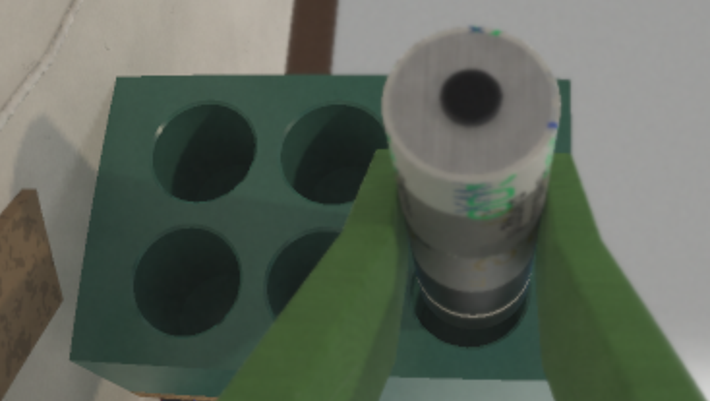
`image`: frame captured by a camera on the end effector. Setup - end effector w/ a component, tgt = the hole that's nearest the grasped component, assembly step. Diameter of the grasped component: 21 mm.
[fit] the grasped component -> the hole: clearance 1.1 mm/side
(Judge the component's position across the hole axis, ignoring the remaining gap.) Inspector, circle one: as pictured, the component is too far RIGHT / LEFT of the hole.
Right
